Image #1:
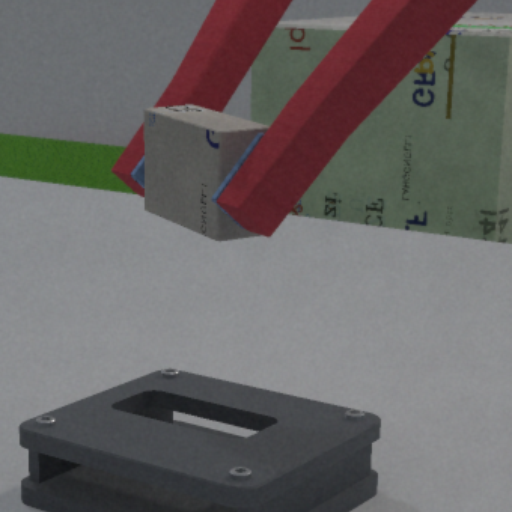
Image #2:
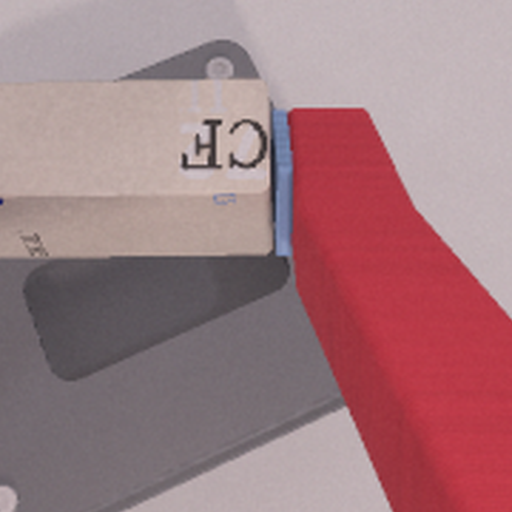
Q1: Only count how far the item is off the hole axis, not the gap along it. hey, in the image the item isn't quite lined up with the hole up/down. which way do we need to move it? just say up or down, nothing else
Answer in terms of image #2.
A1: up
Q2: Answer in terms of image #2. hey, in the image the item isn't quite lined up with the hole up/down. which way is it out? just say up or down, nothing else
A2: down
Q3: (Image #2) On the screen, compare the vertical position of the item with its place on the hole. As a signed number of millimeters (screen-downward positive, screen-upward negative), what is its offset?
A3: +1.8 mm
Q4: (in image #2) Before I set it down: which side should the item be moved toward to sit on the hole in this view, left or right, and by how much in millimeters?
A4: Right, 0.7 millimeters
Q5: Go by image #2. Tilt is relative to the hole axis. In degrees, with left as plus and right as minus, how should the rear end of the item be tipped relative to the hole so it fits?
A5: -3°
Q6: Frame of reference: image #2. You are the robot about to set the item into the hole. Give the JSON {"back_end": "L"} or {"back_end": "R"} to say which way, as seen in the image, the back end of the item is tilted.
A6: {"back_end": "L"}
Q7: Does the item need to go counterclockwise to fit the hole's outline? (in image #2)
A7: Yes
